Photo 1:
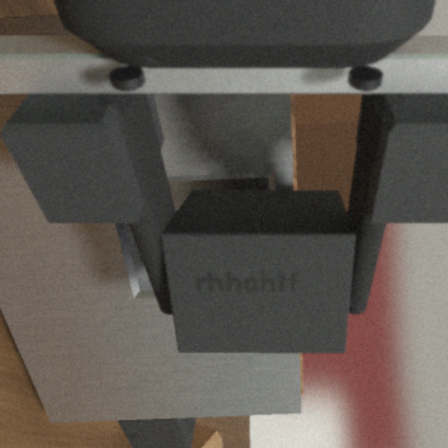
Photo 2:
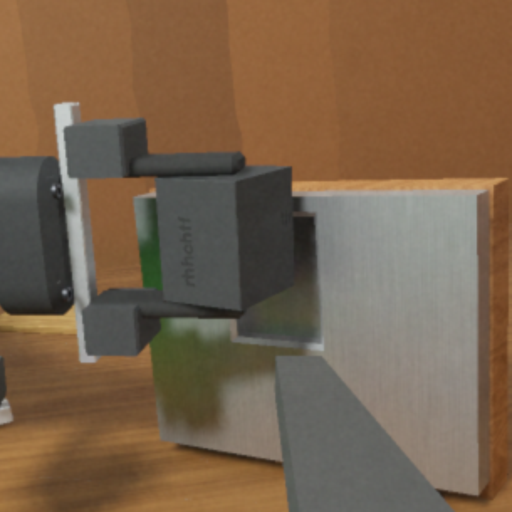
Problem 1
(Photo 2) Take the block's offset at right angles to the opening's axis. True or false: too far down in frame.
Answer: False
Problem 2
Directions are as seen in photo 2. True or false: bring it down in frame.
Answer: True
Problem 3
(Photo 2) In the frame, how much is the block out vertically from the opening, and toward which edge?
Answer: 20.2 mm, toward the top edge
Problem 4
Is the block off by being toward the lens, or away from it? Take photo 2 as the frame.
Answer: Toward the lens, 6.1 mm.
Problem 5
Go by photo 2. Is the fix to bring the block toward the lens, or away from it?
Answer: Away from the lens, 6.1 mm.
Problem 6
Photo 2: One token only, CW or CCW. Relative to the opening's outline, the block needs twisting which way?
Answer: CCW
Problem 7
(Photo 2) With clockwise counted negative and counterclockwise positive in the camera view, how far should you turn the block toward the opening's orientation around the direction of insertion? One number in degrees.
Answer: +3°
